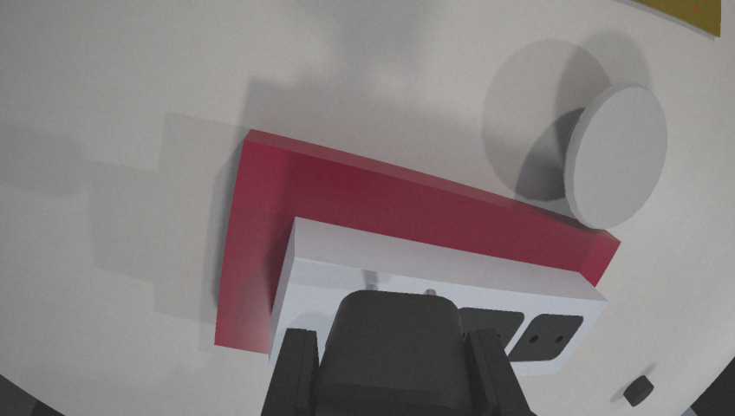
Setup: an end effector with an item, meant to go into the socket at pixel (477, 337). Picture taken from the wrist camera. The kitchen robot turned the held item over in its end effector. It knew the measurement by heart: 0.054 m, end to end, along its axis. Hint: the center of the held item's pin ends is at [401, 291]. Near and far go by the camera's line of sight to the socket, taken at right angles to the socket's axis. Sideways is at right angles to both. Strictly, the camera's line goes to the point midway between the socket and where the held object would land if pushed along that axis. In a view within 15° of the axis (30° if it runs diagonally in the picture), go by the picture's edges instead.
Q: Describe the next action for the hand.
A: Tilt the item's back end 13.3° right and 11.8° away from the camera, pivoting on its tip. Twist it 16.3° clockwise, as seen from its back end. Move the item 17.3 mm right and 46.8 mm away from the camera. Then guide it straight in.
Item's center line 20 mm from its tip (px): [398, 330]
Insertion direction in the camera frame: [-0.17, -0.42, 0.89]
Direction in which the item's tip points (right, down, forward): [0.13, -0.36, 0.93]
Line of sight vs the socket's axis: 53.4°
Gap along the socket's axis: 3.5 mm
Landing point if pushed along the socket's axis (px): [398, 285]
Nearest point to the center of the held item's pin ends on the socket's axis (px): [481, 343]
